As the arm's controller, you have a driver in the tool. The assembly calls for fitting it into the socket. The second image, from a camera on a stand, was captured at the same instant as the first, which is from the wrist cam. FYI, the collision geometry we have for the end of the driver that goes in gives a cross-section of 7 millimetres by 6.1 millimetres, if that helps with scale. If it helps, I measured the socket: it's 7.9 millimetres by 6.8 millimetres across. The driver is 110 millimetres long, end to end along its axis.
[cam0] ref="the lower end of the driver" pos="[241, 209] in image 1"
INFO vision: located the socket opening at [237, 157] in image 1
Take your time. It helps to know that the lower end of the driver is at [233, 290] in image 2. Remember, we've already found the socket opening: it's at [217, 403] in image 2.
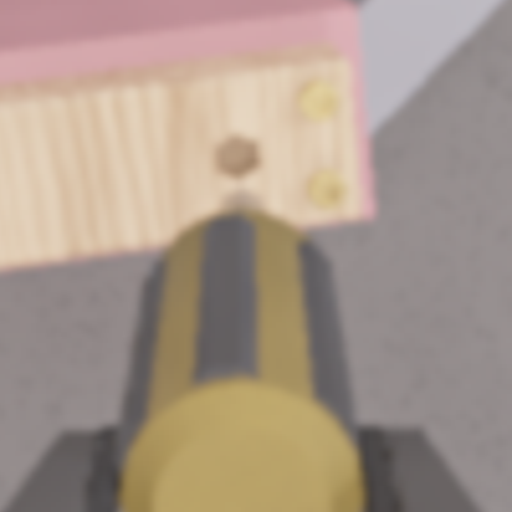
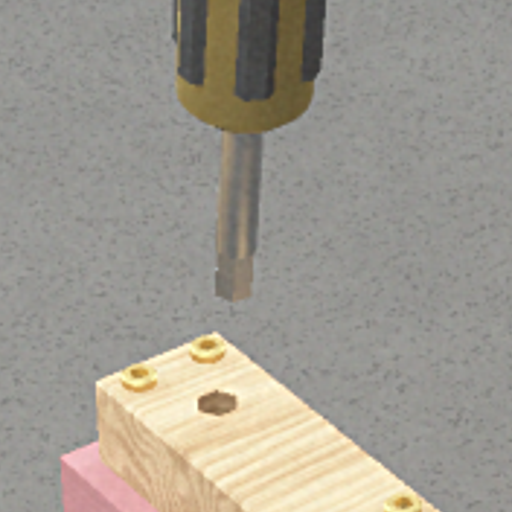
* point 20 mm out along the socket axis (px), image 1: [257, 187]
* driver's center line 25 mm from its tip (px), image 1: [241, 256]
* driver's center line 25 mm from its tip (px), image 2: [239, 174]
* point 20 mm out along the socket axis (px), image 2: [214, 306]
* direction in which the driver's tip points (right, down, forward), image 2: [-0.10, 0.78, 0.61]
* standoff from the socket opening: 24.0 mm
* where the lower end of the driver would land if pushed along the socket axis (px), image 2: [237, 407]
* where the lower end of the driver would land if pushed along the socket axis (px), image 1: [218, 171]
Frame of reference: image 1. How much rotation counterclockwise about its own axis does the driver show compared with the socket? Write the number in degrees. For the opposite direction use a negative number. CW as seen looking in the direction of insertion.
-6
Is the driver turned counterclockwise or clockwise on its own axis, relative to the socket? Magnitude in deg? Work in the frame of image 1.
6° clockwise
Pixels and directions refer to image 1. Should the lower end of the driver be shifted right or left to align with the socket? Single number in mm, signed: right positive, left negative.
2.9
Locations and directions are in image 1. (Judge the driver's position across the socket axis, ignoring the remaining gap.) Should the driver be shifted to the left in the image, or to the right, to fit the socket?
It should be shifted to the right.
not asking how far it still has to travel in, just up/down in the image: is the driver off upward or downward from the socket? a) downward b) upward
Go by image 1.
a
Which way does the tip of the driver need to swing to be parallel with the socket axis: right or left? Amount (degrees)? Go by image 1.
8° left
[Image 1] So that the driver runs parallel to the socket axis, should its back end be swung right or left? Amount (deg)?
8° right
